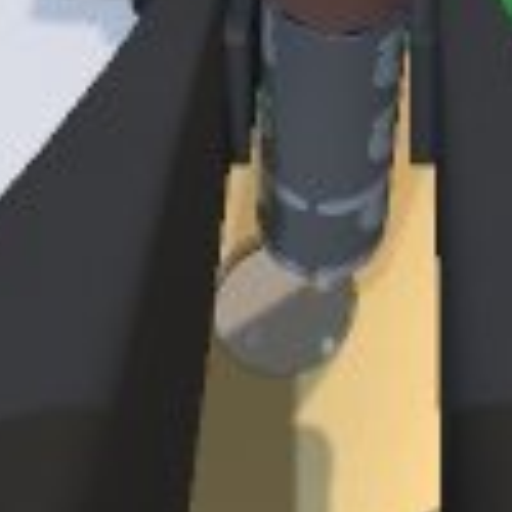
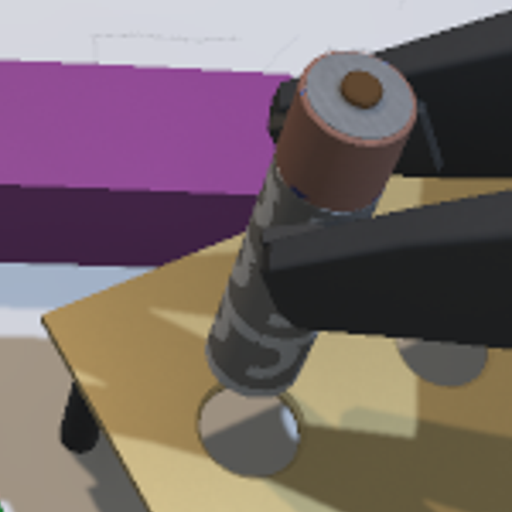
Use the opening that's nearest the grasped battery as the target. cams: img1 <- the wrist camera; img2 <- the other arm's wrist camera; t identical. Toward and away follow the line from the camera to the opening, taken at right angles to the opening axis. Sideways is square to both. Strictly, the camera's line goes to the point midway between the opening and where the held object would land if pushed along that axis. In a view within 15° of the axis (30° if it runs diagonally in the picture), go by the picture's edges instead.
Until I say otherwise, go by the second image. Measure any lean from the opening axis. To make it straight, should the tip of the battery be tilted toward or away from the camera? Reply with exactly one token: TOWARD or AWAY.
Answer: AWAY
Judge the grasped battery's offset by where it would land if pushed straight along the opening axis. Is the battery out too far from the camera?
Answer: Yes
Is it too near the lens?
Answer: No
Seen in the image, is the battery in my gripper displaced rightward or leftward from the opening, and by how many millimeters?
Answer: Leftward, 3 mm
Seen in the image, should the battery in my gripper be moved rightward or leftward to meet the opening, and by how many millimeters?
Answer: Rightward, 3 mm
